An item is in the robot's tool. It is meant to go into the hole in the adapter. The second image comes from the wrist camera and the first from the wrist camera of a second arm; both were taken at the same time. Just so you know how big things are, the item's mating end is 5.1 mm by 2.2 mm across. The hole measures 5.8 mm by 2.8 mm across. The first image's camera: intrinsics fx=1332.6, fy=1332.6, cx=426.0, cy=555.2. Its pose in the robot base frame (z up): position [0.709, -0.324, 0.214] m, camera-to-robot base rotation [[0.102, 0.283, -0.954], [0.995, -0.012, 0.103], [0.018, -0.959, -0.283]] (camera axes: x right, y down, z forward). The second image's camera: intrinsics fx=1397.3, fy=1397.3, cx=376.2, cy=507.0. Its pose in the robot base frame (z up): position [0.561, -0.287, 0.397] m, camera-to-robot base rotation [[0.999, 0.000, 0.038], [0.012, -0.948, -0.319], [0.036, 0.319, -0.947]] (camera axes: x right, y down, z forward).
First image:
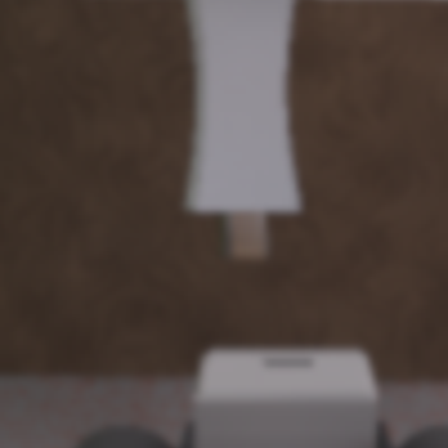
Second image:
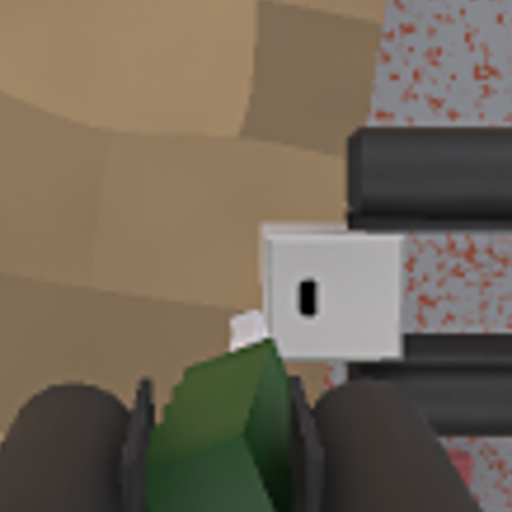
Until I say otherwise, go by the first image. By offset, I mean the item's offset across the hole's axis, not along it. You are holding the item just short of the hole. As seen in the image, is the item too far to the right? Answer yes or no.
No

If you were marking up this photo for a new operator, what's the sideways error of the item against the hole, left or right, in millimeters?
Left, 4.8 mm

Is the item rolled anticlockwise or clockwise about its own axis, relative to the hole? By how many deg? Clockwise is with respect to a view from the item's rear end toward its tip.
Unclear from this view: probably between 1 degree clockwise and 31 degrees anticlockwise. A closer look or another angle would help.

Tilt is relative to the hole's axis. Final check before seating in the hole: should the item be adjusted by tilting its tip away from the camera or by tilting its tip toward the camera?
It should be adjusted by tilting its tip 6° away from the camera.

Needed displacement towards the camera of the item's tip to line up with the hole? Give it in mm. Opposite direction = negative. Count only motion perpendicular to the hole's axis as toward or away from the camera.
7.1

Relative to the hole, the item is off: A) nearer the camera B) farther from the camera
B

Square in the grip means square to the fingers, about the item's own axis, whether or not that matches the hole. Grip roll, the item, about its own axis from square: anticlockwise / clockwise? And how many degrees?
Unclear from this view: somewhere between 8 degrees anticlockwise and 40 degrees anticlockwise. A closer look or another angle would help.
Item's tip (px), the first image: (243, 258)
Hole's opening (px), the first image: (288, 362)
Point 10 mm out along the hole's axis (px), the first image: (287, 272)
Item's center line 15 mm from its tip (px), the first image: (241, 120)
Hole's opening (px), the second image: (308, 298)
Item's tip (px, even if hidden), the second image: (263, 346)
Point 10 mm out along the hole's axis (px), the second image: (313, 311)
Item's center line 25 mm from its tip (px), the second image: (250, 388)
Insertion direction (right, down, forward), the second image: [-0.12, -0.32, 0.94]
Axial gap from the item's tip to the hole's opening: 10.5 mm
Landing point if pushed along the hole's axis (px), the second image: (260, 331)
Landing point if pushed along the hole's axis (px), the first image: (246, 348)

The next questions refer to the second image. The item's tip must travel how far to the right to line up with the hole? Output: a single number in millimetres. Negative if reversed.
7.1
